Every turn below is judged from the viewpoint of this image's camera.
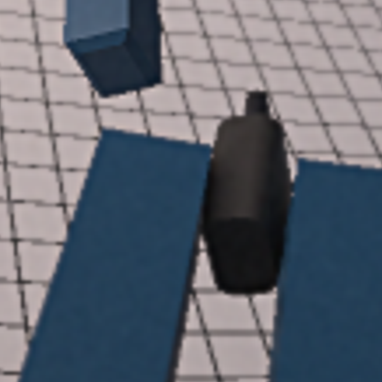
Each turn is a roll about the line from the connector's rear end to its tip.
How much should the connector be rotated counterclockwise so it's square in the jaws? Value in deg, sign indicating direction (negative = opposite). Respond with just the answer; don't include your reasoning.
-15
